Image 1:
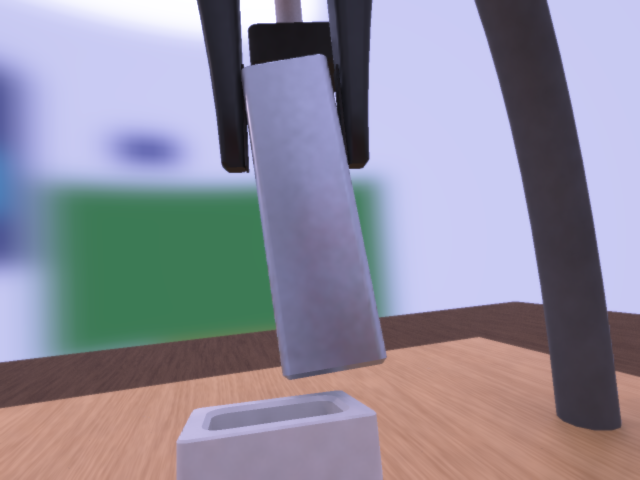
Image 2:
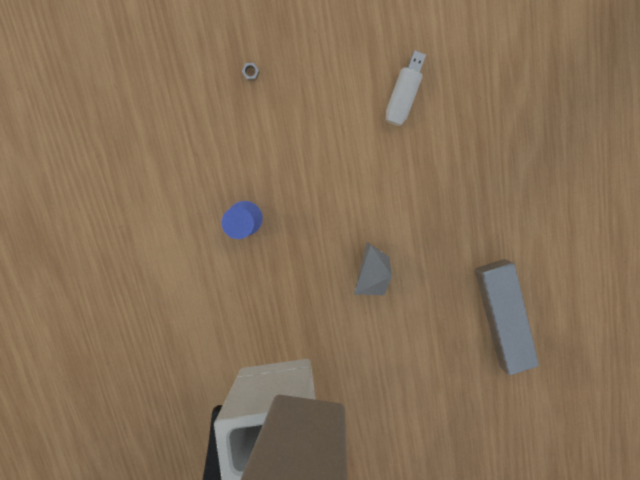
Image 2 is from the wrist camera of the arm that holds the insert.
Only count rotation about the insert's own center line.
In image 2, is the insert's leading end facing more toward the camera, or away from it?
away
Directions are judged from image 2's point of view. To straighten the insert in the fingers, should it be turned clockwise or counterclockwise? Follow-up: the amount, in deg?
8° counterclockwise
